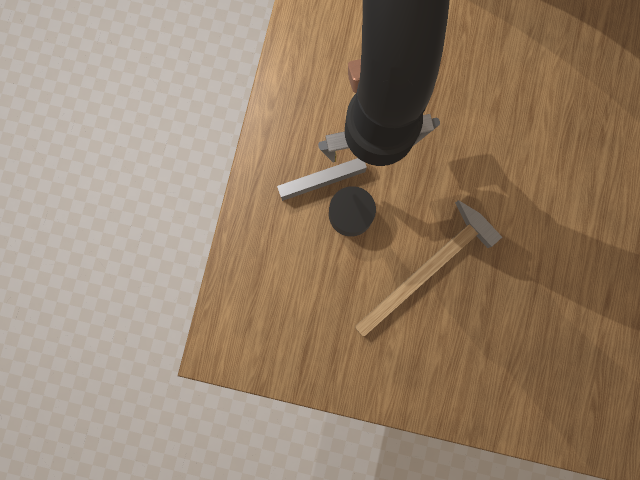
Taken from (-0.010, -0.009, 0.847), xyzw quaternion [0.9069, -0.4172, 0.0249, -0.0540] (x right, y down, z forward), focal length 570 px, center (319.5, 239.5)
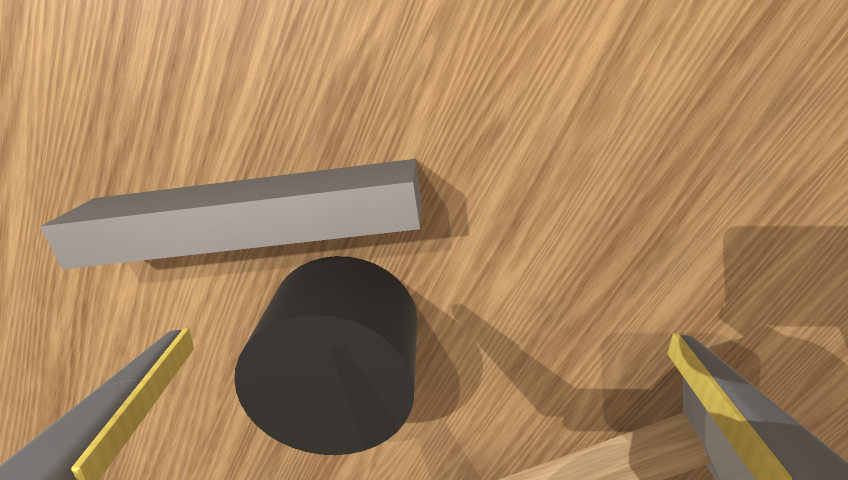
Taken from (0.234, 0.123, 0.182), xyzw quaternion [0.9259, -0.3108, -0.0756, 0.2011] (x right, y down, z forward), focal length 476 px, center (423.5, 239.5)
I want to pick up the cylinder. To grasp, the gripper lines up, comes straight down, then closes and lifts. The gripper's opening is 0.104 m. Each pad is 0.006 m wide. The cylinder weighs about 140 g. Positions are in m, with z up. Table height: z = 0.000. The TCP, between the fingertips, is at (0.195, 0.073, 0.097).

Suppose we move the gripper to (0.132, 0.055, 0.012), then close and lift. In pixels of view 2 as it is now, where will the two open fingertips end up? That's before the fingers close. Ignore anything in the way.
(215, 316) and (457, 318)

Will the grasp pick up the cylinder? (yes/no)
yes

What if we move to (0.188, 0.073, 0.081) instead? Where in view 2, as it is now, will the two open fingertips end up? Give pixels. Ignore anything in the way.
(203, 312) and (613, 316)

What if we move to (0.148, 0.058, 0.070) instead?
(168, 390) and (505, 394)

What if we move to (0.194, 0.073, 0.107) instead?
(164, 371) and (684, 377)

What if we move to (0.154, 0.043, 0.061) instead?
(225, 392) and (540, 396)

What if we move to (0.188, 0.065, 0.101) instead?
(185, 386) and (659, 392)

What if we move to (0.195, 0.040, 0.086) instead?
(306, 393) and (704, 398)

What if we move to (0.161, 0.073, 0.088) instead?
(119, 382) and (528, 387)

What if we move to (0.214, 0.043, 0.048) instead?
(370, 276) and (694, 279)
